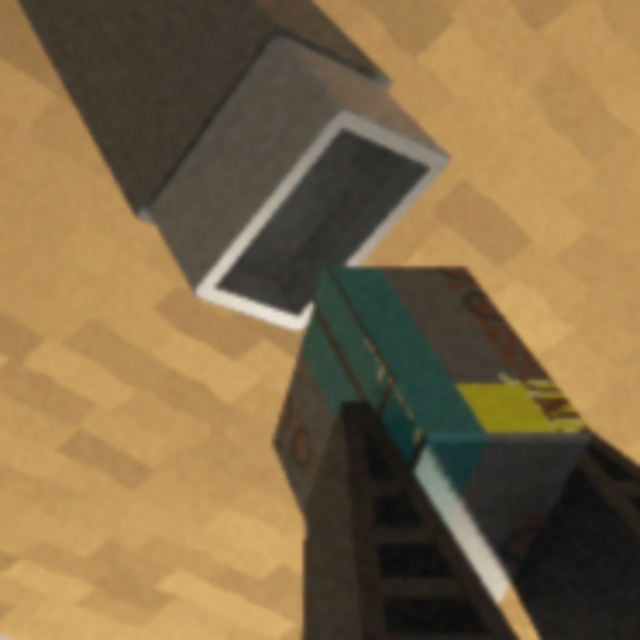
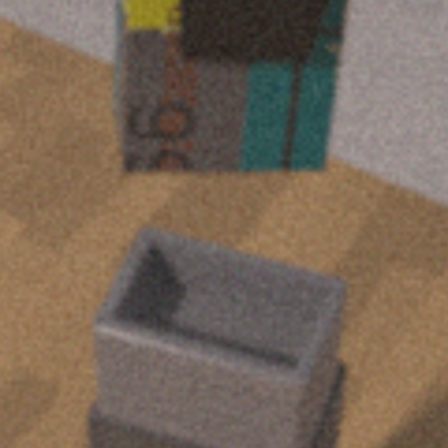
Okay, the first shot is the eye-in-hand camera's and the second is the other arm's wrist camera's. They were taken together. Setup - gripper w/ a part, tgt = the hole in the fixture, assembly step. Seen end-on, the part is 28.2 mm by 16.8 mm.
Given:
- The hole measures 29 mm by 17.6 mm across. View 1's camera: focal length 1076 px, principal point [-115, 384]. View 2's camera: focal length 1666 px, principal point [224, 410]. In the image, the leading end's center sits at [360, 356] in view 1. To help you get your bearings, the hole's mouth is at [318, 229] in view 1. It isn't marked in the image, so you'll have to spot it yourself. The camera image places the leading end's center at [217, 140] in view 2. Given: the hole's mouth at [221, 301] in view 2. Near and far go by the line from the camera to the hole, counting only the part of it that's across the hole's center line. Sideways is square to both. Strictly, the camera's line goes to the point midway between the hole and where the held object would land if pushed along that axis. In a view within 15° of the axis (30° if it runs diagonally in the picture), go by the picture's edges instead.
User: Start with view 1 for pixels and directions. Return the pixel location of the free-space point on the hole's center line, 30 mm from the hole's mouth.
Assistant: [421, 366]

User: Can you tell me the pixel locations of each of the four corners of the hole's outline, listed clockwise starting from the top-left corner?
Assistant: [342, 127], [431, 167], [298, 318], [212, 288]

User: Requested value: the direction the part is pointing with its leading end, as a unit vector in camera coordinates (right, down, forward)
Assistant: [0.00, -0.63, 0.78]

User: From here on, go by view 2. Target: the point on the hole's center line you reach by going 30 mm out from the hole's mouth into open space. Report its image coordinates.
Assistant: [225, 155]

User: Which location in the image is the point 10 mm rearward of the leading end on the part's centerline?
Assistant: [222, 79]

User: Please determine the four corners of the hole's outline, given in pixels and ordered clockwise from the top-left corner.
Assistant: [152, 238], [329, 285], [295, 369], [111, 317]

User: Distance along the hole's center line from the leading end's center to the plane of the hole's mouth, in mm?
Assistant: 27 mm

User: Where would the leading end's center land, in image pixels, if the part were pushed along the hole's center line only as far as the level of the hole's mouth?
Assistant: [214, 270]

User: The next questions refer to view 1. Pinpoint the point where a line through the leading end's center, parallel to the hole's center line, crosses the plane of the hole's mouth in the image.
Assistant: [276, 235]

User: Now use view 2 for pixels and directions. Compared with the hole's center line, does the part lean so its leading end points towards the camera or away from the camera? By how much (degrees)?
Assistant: 9 degrees towards

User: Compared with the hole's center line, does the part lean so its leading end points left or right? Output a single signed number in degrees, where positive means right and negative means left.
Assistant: -3

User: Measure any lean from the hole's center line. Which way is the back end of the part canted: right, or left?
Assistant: It's canted right.

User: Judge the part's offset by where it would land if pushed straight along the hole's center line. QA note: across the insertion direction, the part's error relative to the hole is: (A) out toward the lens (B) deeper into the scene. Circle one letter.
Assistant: B

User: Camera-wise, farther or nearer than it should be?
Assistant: Farther

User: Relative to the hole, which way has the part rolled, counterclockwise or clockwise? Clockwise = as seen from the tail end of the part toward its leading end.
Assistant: Counterclockwise

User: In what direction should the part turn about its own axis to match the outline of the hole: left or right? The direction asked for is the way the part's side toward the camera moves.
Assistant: Left

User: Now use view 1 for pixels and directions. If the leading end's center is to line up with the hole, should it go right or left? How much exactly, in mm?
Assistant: 5 mm right
